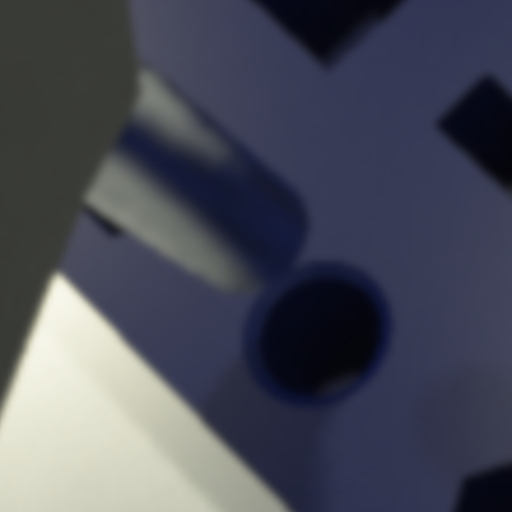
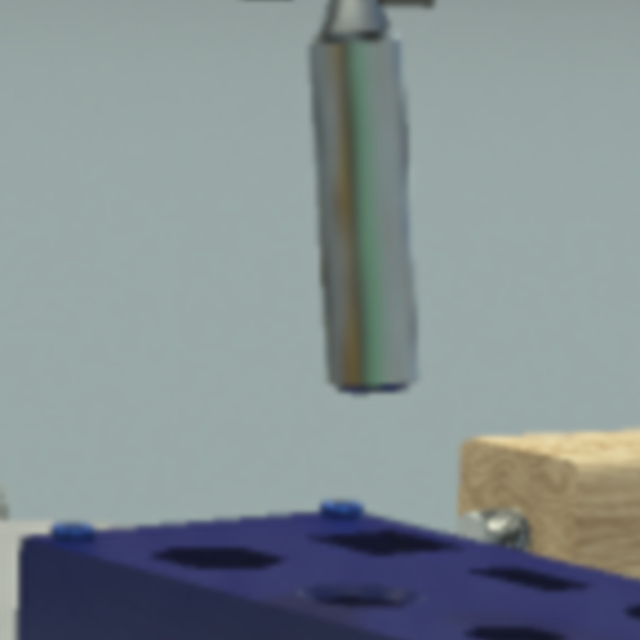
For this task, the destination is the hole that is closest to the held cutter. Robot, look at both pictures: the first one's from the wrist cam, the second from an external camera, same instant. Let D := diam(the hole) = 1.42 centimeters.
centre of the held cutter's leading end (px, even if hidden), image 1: (253, 236)
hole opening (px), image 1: (317, 332)
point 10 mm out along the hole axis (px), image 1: (294, 310)
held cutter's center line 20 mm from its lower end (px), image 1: (173, 176)
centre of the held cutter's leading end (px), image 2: (374, 389)
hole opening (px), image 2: (360, 595)
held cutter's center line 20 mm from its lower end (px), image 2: (366, 242)
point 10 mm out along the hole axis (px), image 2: (364, 522)
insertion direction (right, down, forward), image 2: [-0.04, 0.99, 0.10]
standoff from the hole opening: 27.9 mm
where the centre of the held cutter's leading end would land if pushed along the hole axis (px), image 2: (365, 591)
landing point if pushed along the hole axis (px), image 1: (321, 306)

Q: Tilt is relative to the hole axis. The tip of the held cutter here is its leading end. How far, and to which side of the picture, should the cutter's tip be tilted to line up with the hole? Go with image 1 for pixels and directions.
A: 6° to the left

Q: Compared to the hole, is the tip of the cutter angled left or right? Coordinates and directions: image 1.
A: Right.

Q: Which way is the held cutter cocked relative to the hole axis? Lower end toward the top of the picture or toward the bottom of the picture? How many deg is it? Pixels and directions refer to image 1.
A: 0°

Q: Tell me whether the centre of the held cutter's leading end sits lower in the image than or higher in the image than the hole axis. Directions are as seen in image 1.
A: higher

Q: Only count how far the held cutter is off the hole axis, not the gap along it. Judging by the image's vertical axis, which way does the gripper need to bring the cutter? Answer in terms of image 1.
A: Down

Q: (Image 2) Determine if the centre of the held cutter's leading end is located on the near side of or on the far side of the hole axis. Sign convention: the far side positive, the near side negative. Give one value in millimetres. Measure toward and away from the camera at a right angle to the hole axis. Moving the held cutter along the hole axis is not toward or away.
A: 3.1
